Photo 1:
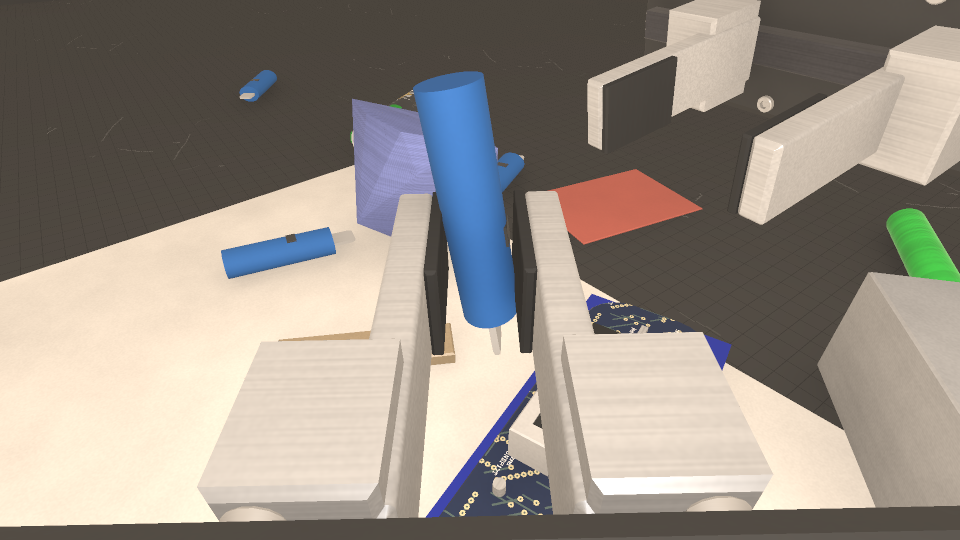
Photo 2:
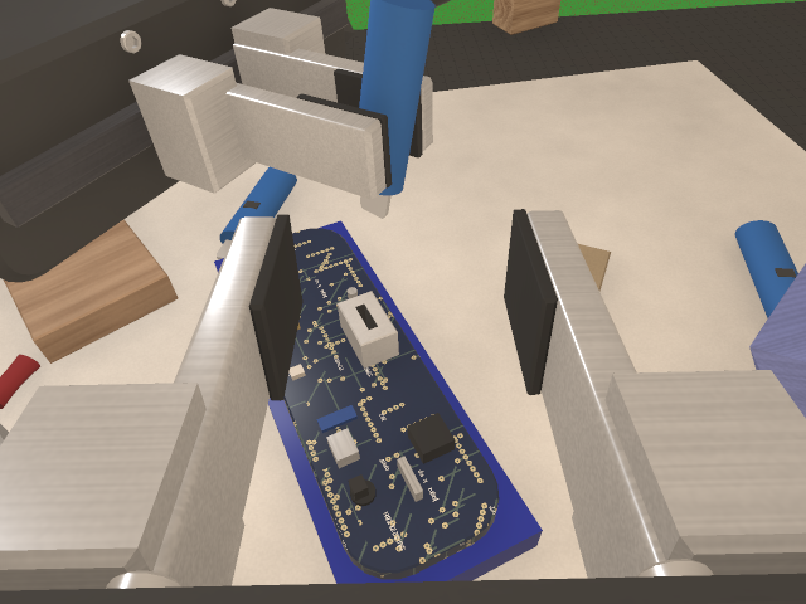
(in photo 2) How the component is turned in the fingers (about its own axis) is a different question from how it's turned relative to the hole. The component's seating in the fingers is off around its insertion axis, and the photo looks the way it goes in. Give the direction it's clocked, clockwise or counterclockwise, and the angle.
clockwise, 4°
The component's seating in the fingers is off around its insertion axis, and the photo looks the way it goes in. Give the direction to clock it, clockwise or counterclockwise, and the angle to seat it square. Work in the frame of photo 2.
counterclockwise, 4°
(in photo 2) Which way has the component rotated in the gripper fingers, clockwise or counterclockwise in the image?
Clockwise
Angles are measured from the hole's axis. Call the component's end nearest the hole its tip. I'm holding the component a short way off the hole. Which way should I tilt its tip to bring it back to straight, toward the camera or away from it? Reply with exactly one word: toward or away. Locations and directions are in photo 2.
away
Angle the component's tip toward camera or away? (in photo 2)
away
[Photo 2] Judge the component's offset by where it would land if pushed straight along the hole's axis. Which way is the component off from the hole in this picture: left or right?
right
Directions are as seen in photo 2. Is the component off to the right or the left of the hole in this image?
The right
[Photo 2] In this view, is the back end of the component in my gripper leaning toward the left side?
No
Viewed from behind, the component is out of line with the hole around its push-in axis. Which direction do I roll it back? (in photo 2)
Clockwise
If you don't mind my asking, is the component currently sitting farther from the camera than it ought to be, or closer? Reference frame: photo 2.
farther
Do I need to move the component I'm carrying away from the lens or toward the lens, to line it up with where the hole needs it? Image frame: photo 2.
I need to move it toward the lens.
